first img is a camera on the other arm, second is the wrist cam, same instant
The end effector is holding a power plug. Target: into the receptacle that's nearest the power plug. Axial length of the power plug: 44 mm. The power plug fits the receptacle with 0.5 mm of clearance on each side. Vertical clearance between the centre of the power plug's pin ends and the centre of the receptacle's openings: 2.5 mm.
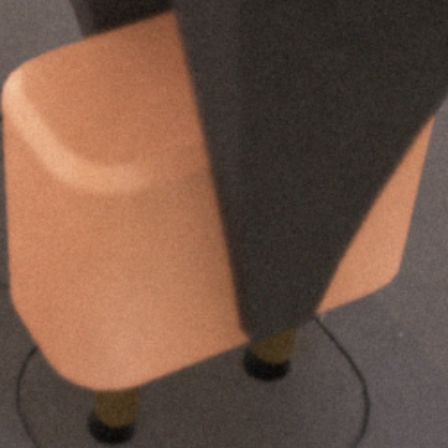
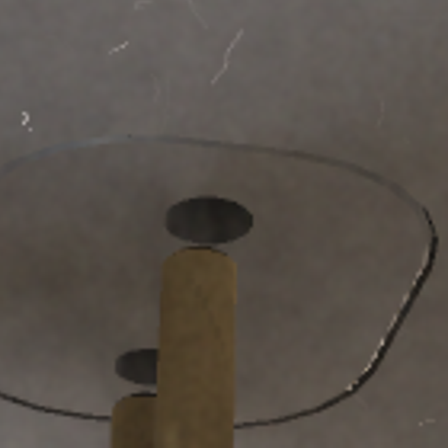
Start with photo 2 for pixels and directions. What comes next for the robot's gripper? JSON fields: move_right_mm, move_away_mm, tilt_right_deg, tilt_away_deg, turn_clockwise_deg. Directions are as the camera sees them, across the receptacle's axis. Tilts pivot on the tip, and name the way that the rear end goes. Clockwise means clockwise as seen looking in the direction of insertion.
{"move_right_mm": 0.4, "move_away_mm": -0.1, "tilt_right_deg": 0, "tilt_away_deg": 0, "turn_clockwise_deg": 0}

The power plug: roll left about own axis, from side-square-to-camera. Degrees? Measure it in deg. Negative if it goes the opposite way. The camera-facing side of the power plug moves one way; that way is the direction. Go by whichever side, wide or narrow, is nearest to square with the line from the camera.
-9

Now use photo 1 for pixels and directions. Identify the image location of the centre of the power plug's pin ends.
(195,380)

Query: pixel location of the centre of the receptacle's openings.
(190,392)

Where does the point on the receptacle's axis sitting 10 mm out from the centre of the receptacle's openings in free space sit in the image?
(195,332)

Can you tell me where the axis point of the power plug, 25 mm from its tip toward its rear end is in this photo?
(211,214)

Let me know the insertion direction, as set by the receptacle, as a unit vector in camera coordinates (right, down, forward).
[0.07, 0.74, 0.67]

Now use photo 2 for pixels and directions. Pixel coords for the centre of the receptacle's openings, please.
(179,298)

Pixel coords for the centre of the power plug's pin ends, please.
(171,336)

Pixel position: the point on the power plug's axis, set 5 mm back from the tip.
(168,415)

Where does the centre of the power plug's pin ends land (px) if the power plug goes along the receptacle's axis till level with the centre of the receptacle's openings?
(172,299)

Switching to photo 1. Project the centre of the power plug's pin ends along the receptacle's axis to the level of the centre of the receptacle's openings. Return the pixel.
(193,394)

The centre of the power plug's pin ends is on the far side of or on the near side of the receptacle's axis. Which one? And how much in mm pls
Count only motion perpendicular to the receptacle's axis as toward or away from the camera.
0 mm
